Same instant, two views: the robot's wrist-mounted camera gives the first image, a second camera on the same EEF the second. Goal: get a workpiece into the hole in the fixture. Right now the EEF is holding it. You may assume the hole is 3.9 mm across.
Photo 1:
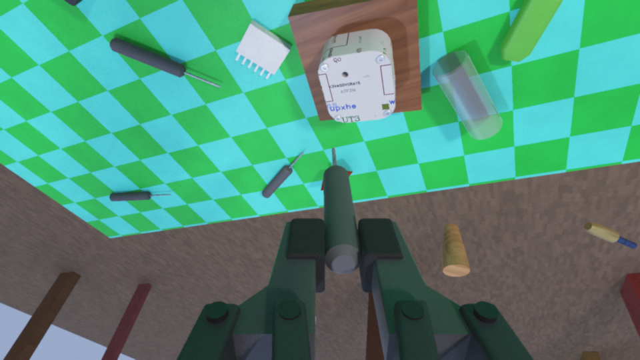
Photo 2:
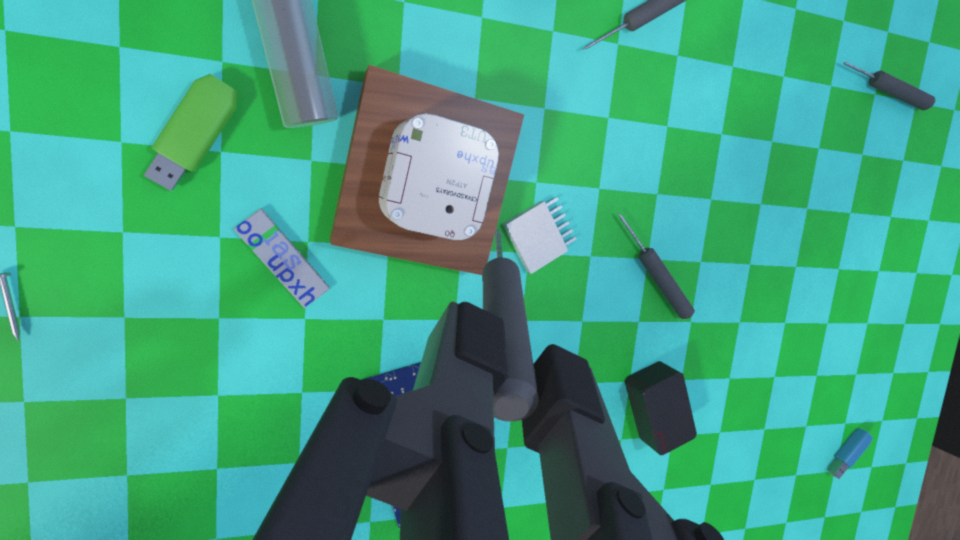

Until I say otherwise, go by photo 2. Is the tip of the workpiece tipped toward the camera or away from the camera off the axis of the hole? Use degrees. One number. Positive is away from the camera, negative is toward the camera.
11
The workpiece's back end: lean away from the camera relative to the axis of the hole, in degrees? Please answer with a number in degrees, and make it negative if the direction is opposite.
-11
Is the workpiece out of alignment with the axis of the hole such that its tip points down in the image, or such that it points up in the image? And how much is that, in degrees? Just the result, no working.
Up, 21°
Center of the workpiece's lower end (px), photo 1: x=333, y=147
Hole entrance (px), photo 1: x=345, y=74
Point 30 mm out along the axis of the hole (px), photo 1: x=340, y=105
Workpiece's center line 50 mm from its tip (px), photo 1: x=337, y=199
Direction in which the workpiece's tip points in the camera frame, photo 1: [0.00, -0.45, 0.89]
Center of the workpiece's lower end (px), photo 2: x=497, y=228
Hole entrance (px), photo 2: x=449, y=209
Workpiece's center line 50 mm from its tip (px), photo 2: x=503, y=309
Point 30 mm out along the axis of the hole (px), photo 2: x=469, y=215
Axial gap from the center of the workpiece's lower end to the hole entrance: 65 mm
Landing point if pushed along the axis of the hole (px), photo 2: x=448, y=212
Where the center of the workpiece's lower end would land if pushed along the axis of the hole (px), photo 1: x=345, y=72
